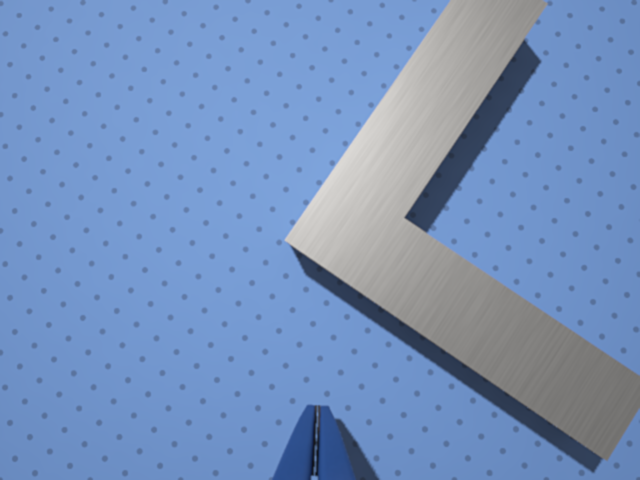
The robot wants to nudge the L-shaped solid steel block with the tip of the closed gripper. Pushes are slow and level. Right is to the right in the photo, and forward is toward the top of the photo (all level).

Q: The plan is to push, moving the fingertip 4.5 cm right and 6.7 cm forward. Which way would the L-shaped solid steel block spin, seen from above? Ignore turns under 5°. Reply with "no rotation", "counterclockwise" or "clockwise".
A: no rotation
